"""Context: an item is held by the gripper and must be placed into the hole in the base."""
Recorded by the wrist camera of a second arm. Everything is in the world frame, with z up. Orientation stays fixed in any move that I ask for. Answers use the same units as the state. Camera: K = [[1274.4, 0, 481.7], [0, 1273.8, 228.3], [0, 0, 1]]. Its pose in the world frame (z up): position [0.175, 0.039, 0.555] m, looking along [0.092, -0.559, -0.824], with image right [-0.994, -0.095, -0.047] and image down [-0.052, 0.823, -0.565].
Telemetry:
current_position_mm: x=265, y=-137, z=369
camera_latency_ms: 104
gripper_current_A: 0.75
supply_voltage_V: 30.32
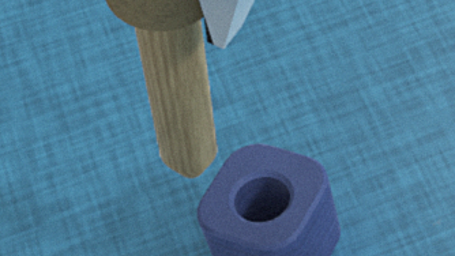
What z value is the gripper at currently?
369
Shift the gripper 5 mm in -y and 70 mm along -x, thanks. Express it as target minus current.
x=-70, y=-5, z=0
